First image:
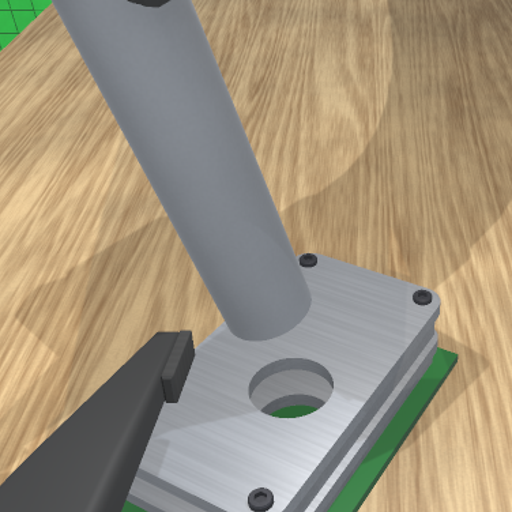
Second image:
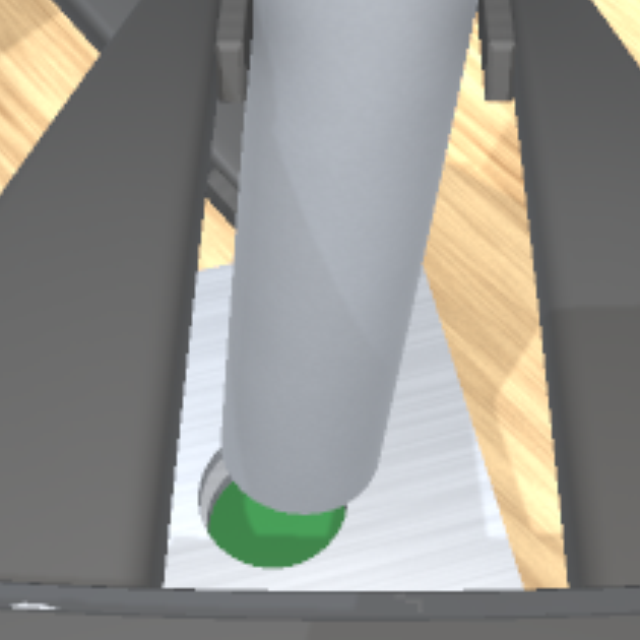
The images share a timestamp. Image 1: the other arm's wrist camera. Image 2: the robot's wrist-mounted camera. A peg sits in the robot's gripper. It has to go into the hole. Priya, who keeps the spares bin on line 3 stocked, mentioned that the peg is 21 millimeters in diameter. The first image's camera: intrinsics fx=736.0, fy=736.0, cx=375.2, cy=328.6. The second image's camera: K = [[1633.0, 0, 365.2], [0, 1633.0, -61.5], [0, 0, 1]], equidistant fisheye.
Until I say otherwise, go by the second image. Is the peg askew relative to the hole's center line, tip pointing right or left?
Left
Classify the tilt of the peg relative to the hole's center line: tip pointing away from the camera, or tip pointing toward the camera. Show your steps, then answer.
If it were straight, the peg would be seen about 19° from end-on
It's seen about 31° from end-on
Its upper end leans 31 - 19 = 12° away from the camera, so its tip points toward the camera
Final answer: Toward
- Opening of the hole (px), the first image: (291, 386)
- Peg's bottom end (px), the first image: (268, 308)
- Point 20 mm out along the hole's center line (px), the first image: (284, 326)
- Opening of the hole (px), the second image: (273, 496)
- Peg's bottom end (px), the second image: (300, 445)
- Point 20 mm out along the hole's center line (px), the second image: (265, 454)
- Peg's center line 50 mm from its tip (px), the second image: (335, 206)
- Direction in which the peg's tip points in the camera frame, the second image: [-0.10, 0.75, 0.65]
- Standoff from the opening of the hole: 23.2 mm
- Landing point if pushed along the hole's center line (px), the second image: (306, 495)
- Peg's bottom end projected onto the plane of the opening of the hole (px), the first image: (277, 378)
